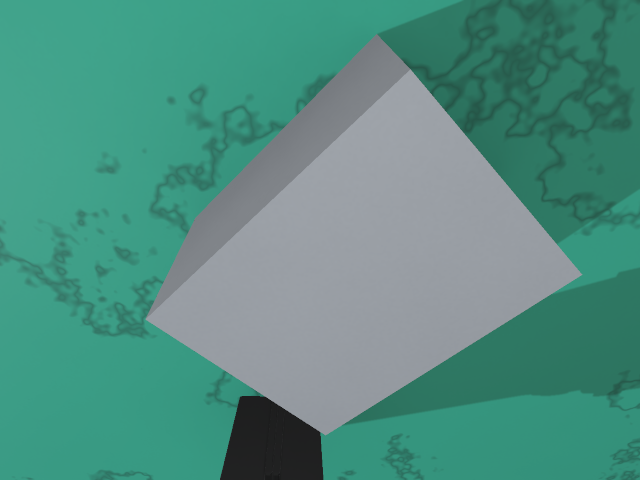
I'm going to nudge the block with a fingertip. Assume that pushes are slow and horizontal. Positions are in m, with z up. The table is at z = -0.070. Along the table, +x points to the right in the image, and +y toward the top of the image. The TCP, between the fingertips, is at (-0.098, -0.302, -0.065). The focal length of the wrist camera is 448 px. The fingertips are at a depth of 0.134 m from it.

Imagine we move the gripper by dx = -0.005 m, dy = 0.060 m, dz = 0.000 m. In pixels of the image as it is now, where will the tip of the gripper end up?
(248, 253)

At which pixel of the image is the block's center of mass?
(350, 240)

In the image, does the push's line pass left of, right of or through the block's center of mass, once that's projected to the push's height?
Left of it

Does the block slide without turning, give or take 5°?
No.
